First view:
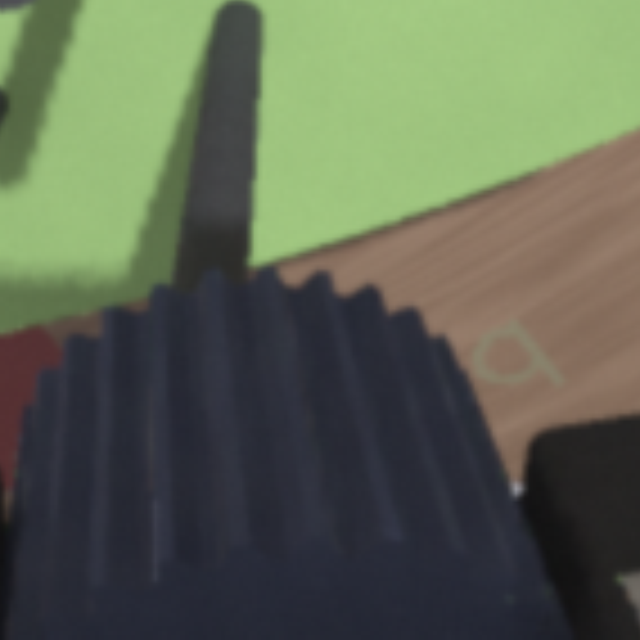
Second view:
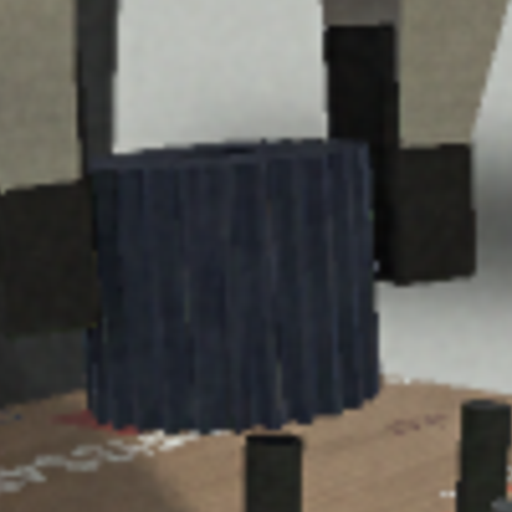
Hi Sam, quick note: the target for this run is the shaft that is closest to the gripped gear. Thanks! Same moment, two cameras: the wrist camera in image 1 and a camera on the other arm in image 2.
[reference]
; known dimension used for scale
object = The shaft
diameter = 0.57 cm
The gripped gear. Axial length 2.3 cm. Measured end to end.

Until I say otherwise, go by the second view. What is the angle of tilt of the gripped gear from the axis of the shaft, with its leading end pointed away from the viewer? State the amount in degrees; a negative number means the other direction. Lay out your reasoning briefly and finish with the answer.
If it were straight, the gripped gear would be seen about 79° from end-on
It's seen about 77° from end-on
Its tail end leans 79 - 77 = 2° toward the viewer, so its leading end points away from the viewer
Answer: +2

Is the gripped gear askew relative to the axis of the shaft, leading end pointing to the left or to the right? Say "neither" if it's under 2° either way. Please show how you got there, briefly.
Leading end at (234,397)
20 mm back along its center line: (219,189)
If it were straight, that would be at (242,188)
The difference has a component of 21.9 px to the left
At about 10.71 px/mm, that's 21.9 / 10.71 = 2.0 mm
Its tail end leans asin(2.0 / 20) = 6° that way, so its leading end points to the right
Answer: right

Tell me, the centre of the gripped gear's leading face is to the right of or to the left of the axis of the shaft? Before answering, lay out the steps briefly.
Leading end at (234,397), shaft at (274,438)
Gap along the axis ≈ 3.7 mm
Pushed straight on, it lands at (233,435)
Its miss has a component of 40.8 px to the left
Scale that way ≈ 10.41 px/mm
Offset = 40.8 / 10.41 = 3.9 mm
Answer: left
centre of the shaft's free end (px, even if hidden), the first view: (198,385)
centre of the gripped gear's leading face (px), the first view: (249,446)
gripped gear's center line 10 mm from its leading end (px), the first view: (262,551)
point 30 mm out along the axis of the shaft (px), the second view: (286,123)
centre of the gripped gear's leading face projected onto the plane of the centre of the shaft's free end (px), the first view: (251,411)

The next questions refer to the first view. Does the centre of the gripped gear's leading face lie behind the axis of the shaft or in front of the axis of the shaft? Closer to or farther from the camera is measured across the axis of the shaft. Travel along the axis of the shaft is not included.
behind

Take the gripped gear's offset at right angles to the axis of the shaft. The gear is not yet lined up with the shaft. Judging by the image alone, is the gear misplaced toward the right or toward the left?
Toward the right

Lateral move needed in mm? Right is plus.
-3.5 mm
